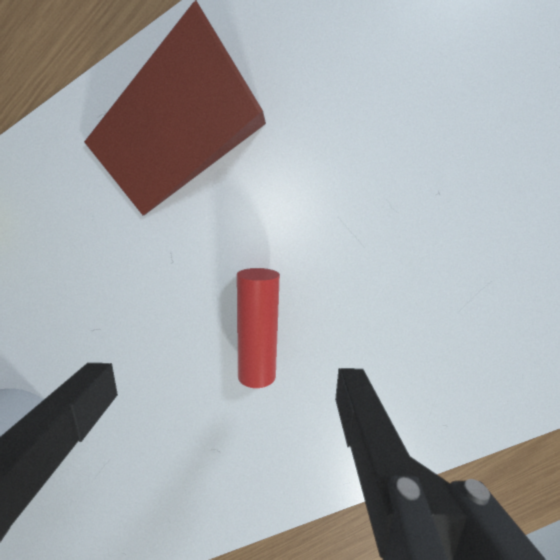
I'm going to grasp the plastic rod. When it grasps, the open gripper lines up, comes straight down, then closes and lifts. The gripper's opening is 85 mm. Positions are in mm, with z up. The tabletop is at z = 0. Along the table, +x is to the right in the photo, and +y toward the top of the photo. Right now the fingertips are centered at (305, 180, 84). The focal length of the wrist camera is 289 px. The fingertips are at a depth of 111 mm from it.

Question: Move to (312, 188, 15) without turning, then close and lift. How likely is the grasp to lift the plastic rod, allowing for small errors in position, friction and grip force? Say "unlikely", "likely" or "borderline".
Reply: borderline

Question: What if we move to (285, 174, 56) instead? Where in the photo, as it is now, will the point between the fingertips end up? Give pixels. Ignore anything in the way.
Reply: (195, 354)

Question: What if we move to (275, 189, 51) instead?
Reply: (176, 321)

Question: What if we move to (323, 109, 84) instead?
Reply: (273, 510)

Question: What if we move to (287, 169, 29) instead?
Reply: (212, 335)

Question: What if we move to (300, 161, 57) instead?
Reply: (227, 377)

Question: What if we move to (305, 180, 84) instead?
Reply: (226, 381)

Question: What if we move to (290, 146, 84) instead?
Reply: (195, 449)
